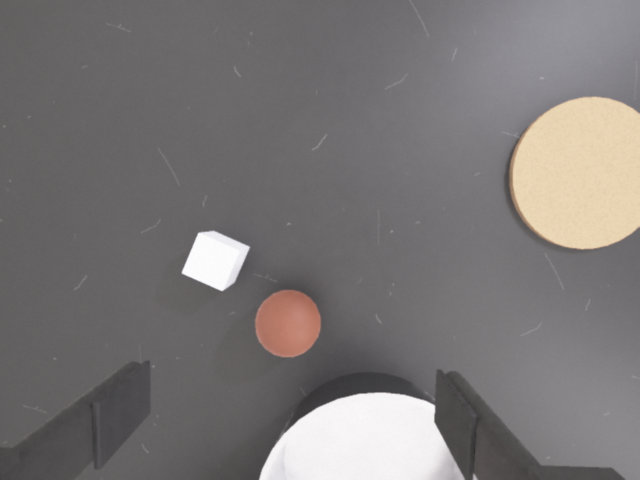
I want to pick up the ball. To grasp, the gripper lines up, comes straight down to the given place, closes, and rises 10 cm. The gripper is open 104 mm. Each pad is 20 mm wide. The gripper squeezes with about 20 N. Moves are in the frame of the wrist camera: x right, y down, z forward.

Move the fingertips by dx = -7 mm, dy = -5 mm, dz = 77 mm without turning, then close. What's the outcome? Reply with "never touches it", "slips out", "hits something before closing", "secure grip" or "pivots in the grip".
secure grip
